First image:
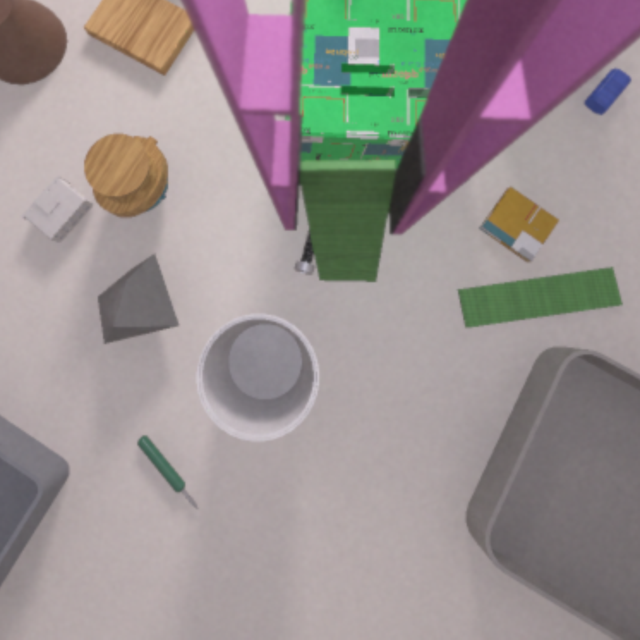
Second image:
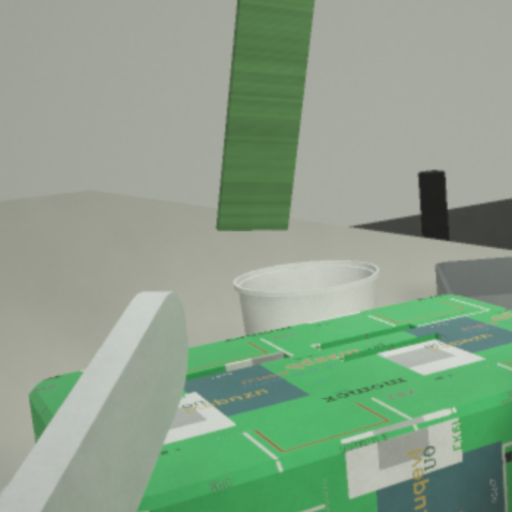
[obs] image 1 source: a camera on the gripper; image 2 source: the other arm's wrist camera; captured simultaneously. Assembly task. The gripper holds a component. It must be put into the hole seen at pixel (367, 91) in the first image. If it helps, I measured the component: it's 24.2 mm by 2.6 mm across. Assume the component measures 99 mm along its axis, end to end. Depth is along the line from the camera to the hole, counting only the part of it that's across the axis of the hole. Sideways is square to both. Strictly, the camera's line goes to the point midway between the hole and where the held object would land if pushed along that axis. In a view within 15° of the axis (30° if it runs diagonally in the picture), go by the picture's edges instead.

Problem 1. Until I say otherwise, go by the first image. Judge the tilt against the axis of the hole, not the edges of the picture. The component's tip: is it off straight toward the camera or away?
Toward, by 8°.
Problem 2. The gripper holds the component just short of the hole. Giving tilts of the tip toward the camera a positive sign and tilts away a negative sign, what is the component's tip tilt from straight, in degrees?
+8°
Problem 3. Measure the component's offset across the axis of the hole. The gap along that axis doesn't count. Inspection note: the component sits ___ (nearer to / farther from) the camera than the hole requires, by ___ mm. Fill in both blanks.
Nearer to, 88.4 mm
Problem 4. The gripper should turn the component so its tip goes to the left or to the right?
So the tip goes to the left.
